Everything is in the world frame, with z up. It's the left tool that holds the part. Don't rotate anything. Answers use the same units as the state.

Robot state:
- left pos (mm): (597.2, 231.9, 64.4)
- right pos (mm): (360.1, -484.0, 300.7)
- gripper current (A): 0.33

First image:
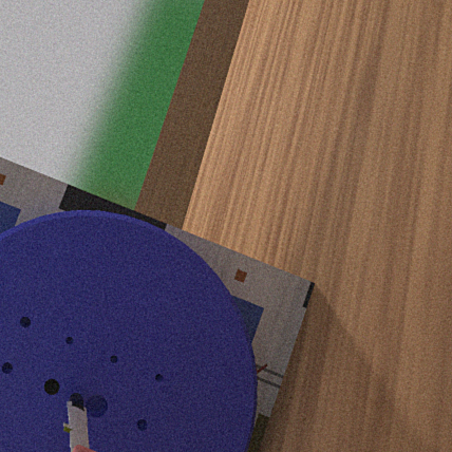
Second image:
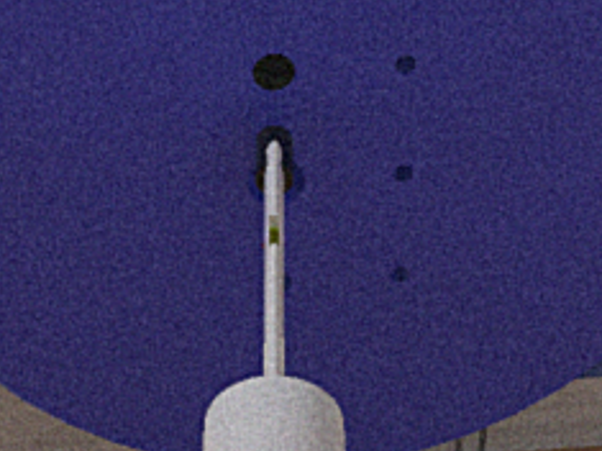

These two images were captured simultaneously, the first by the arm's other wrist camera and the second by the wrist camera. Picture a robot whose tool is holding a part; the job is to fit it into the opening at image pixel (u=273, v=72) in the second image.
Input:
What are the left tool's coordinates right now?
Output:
(597.2, 231.9, 64.4)

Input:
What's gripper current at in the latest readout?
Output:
0.33 A

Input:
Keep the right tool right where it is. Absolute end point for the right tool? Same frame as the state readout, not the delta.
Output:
(360.1, -484.0, 300.7)
